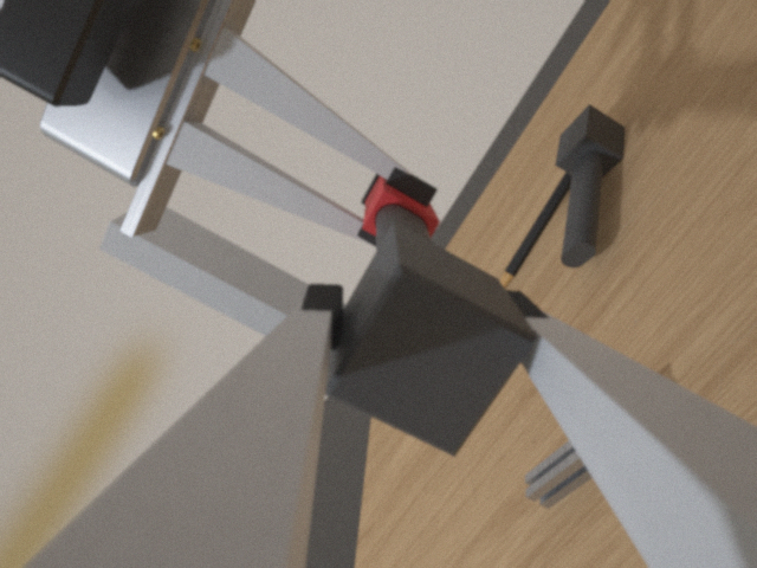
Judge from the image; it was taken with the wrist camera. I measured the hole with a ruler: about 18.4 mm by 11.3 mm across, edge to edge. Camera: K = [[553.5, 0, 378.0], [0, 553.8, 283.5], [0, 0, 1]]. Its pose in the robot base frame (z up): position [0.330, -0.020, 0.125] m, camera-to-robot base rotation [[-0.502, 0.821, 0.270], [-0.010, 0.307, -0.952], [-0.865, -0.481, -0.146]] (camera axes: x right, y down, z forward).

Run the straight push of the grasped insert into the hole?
Yes. It's lined up and straight, so guide it straight in.
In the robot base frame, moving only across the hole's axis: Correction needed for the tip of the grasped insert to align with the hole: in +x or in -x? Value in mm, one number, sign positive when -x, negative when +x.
0.0
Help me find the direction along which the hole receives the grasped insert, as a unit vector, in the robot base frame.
[0.00, -1.00, 0.01]
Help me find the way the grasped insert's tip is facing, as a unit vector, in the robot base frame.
[0.00, -1.00, 0.01]
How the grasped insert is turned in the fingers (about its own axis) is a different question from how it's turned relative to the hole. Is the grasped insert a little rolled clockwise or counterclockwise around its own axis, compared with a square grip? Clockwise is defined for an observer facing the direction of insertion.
Clockwise
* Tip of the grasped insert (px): (401, 225)
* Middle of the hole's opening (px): (401, 225)
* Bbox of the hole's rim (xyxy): [375, 204, 426, 246]
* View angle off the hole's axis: 12 degrees
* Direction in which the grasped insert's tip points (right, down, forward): [0.00, -0.31, 0.95]
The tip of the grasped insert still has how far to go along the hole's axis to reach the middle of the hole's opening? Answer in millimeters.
Unclear from nearly end-on: probably 0 to 15 mm. A side view would settle it.
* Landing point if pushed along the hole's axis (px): (401, 225)
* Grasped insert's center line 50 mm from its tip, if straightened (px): (409, 267)
